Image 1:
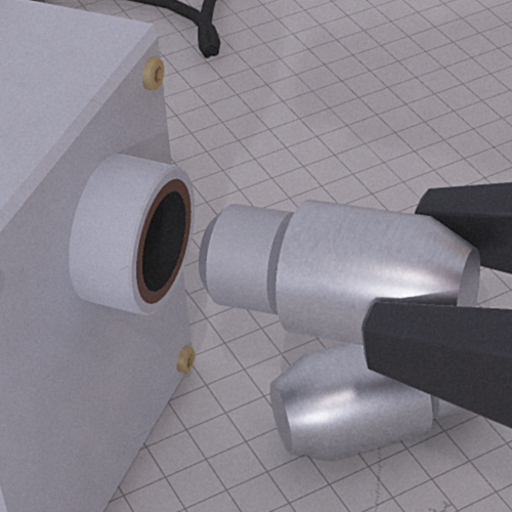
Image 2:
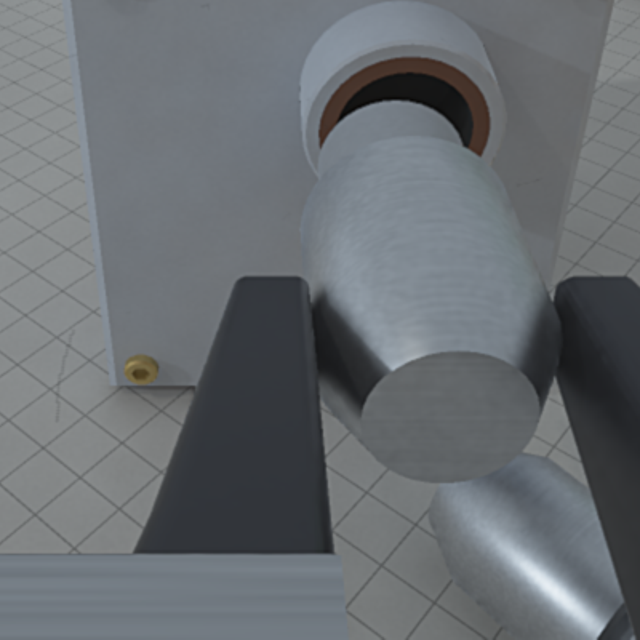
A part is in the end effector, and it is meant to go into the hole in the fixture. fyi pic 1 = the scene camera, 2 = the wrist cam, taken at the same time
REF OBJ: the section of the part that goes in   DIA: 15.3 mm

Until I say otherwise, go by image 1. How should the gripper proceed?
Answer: Tilt the part's tail end 3.9° toward the bottom of the picture and 3.4° away from the viewer, pivoting on its tip. Move the part 4.4 mm away from the viewer. Then guide it straight in.
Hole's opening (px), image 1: [164, 241]
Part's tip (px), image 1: [213, 252]
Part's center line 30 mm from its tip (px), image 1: [406, 282]
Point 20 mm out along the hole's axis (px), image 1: [285, 270]
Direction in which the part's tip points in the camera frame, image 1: [-0.93, -0.15, 0.33]
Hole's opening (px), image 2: [404, 132]
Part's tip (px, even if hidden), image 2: [388, 156]
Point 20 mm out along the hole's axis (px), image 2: [426, 241]
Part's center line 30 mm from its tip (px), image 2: [431, 338]
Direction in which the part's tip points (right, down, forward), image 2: [0.00, -0.50, 0.86]
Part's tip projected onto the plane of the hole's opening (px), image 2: [380, 108]
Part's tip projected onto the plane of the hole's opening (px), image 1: [154, 238]

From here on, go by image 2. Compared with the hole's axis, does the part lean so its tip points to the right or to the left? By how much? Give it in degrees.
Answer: Left, 1.6°

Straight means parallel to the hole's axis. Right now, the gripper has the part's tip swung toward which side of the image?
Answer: Left
